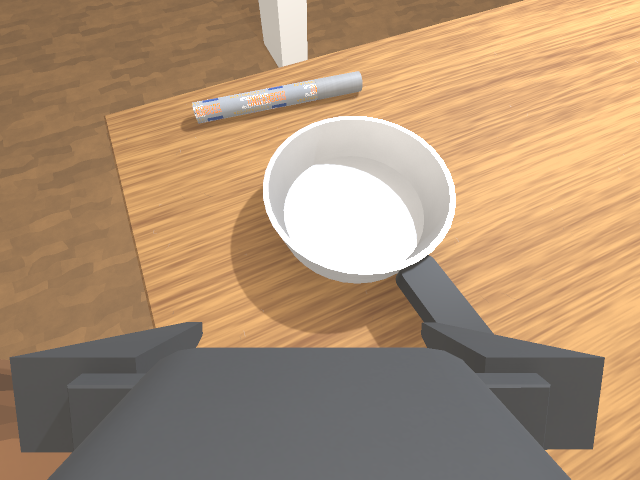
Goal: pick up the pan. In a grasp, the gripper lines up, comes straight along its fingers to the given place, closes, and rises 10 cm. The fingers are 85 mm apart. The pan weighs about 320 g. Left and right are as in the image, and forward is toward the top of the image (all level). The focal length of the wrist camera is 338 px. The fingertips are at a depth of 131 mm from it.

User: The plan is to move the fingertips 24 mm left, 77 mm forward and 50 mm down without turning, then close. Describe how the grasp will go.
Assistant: It swings in the fingers, since they grip too far from its center of mass.

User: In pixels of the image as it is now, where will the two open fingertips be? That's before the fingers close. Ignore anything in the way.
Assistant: [206, 220] and [342, 221]

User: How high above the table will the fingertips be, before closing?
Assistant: 21 mm

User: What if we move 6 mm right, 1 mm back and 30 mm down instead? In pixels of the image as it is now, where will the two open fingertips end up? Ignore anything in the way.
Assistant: [233, 344] and [415, 345]

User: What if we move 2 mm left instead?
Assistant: [198, 328] and [417, 328]

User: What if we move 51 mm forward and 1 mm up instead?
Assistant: [220, 213] and [406, 215]

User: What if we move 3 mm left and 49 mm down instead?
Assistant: [223, 349] and [387, 349]

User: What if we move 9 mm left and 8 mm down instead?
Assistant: [186, 332] and [393, 333]

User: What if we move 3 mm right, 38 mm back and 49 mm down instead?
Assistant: [225, 435] and [408, 434]
